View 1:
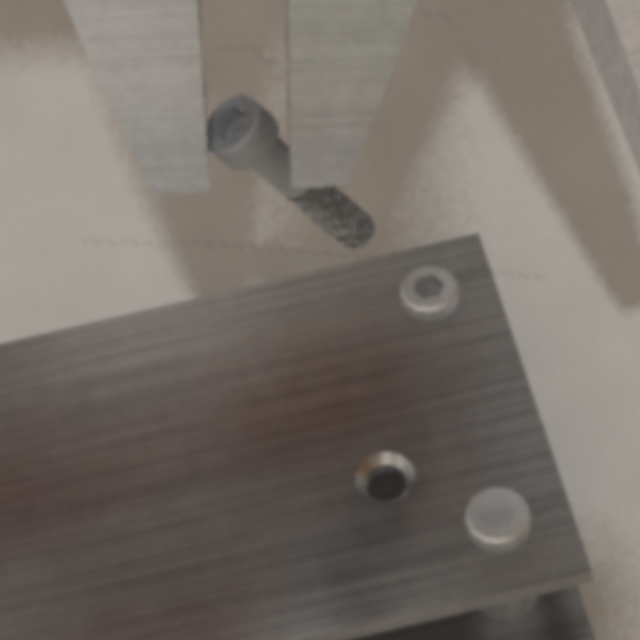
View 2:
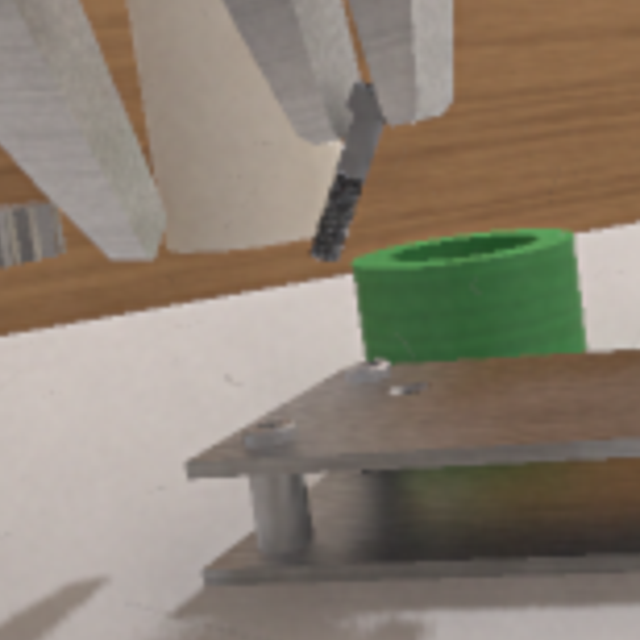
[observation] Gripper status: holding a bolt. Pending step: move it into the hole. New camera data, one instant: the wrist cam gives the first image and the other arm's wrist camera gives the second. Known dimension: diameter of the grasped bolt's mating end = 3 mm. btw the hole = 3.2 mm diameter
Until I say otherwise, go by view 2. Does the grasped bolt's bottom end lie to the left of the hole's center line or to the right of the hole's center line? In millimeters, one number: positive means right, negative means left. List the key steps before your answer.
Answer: Bottom at (323, 257), hole at (409, 388)
Gap along the axis ≈ 16.0 mm
Pushed straight in, it lands at (346, 420)
Its miss has a component of 66.9 px left
Scale that way ≈ 10.33 px/mm
Offset = 66.9 / 10.33 = 6.5 mm
So: -6.5
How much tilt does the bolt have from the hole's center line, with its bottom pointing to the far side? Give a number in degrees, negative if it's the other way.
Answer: +9
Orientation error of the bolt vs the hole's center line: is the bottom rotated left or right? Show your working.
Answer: Bottom at (323, 257)
10 mm back along its center line: (356, 158)
If it were straight, that would be at (308, 152)
The difference has a component of 46.0 px right
At about 11.07 px/mm, that's 46.0 / 11.07 = 4.2 mm
Its back end leans asin(4.2 / 10) = 25° that way, so its bottom points left
So: left
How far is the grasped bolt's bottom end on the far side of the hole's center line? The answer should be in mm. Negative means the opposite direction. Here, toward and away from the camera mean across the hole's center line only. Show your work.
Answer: View 2: bottom at (323, 257), hole at (409, 388)
View 1: bottom at (358, 232), hole at (385, 478)
Let g be the gap along the axis, d the offset away from view 2's camera, and s the offset to the right in view 2
s ≈ -6.5 mm
In view 2 it looks 13.5 mm out along the axis: 0.97 g + 0.23 d + 0.01 s = 13.5
In view 1 it looks 17.9 mm out along the axis: 0.54 g - 0.74 d - 0.4 s = 17.9
Solving: g = 16.1 mm, d = -8.9 mm
So: -8.9
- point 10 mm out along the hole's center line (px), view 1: (371, 403)
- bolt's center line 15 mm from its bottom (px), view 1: (245, 136)
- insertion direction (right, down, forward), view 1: [0.14, 0.67, 0.73]
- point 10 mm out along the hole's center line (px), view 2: (397, 294)
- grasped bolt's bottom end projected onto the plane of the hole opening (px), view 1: (381, 359)
